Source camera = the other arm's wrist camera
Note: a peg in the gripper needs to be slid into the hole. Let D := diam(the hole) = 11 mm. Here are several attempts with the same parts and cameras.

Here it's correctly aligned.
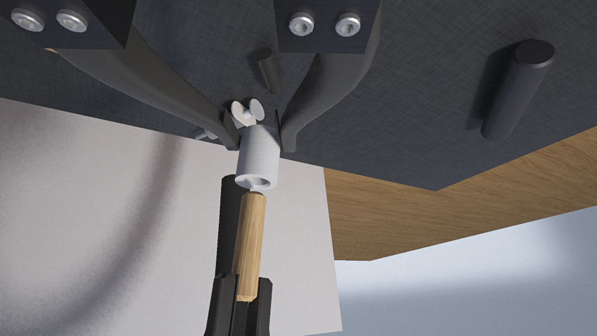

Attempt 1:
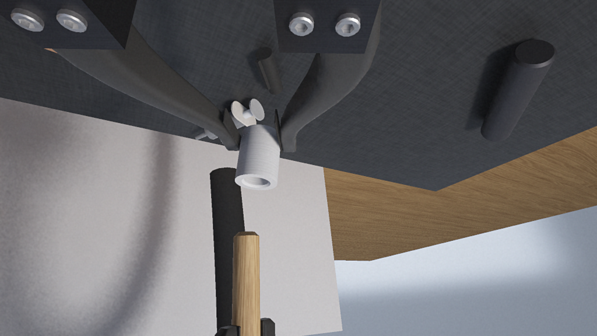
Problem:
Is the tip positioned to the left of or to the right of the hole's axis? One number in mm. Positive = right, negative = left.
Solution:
-1.5

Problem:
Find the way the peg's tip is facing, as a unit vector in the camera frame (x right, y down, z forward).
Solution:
[-0.05, -0.95, 0.32]

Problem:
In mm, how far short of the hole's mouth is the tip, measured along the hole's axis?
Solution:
22.0 mm
